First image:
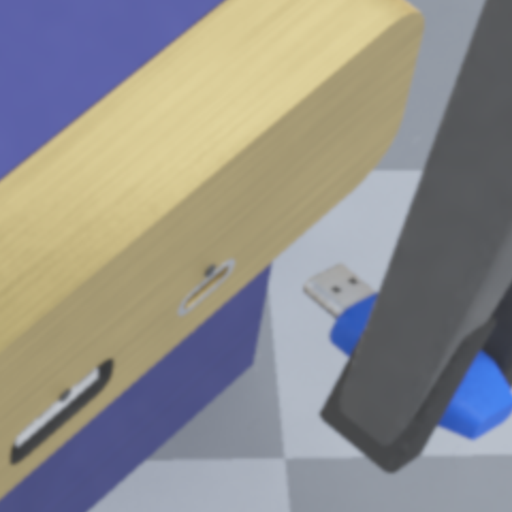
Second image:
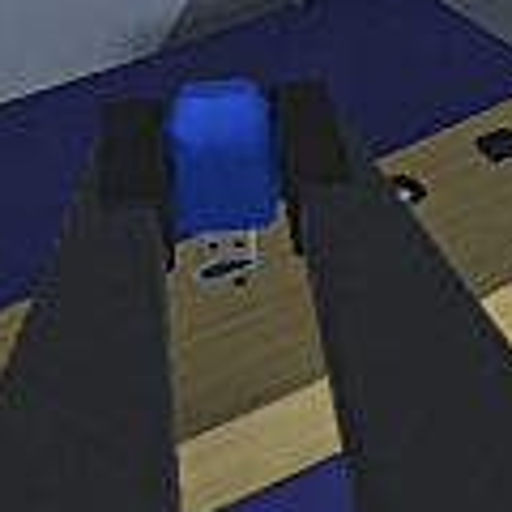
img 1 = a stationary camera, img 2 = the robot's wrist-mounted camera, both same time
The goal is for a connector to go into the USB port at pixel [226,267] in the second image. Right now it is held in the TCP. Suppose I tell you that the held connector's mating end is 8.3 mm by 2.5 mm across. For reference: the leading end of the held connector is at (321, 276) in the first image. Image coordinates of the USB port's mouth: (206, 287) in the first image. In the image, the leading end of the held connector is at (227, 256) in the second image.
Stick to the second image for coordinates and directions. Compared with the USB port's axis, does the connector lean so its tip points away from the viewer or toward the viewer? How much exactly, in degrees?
1° away

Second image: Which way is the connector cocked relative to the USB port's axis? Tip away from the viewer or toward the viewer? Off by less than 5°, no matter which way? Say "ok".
ok

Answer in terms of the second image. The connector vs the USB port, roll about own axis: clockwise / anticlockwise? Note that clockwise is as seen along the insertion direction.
Clockwise

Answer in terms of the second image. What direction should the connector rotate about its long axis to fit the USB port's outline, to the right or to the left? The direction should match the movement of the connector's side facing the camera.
Right

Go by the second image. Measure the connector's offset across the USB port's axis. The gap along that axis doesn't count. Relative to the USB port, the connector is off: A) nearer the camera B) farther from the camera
A

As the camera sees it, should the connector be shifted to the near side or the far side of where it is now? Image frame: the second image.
the far side
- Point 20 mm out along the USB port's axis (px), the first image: (320, 383)
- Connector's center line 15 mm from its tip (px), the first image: (410, 350)
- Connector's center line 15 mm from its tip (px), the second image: (222, 173)
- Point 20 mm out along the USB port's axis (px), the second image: (215, 164)
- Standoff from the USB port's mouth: 13.5 mm
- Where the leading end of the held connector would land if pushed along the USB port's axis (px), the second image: (234, 325)
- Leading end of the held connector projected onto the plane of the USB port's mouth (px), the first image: (243, 211)
